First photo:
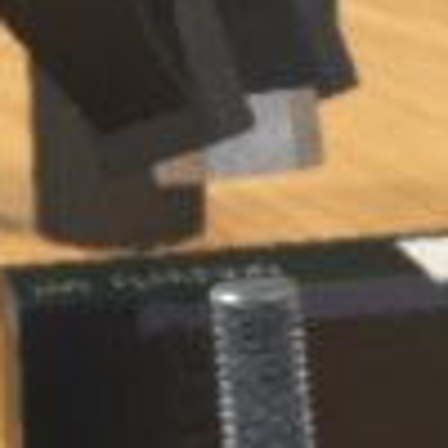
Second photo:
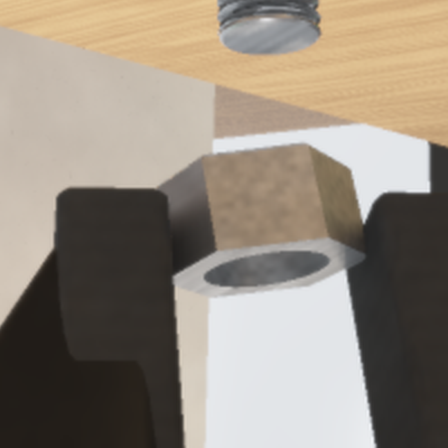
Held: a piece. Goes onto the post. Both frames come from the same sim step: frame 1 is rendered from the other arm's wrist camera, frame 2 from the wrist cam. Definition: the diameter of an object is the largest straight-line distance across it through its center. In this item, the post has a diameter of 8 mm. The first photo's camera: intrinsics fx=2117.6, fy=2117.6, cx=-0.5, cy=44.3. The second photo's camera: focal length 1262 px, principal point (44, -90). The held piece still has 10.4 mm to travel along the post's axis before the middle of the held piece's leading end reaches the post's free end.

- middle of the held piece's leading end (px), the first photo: (241, 175)
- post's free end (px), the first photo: (253, 287)
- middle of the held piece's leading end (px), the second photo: (249, 177)
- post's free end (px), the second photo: (270, 38)
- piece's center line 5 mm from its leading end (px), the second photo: (261, 244)
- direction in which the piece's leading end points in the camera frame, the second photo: [-0.10, -0.85, 0.51]
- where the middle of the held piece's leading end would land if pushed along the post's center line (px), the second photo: (240, 43)
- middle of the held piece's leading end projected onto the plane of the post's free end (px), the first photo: (253, 293)

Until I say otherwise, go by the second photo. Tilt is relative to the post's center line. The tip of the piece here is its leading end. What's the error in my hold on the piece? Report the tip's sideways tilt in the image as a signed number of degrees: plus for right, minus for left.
-7°

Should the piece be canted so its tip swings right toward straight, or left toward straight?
Right

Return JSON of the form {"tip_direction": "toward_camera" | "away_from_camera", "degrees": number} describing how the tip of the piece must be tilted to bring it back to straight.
{"tip_direction": "toward_camera", "degrees": 3}

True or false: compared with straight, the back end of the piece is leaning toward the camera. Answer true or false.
true
